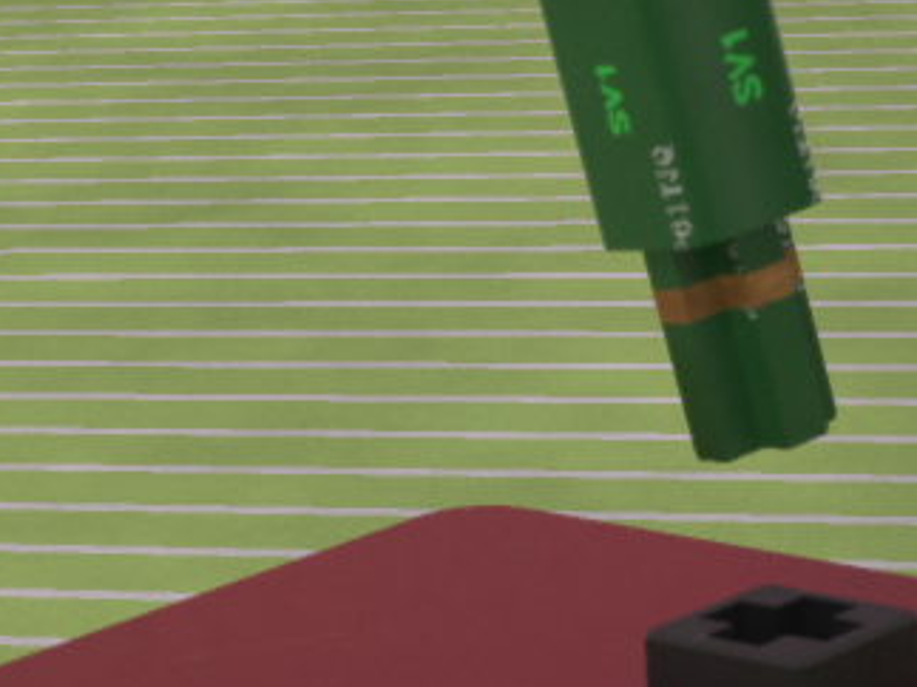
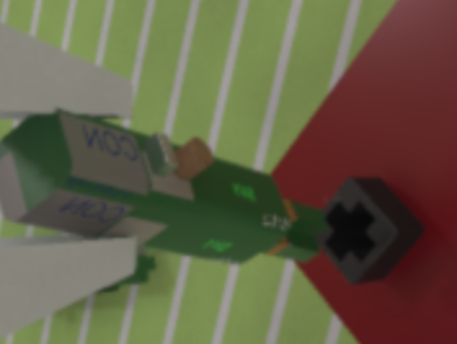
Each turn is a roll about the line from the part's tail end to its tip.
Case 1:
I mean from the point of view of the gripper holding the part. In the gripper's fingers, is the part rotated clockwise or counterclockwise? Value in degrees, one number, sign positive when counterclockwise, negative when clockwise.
31
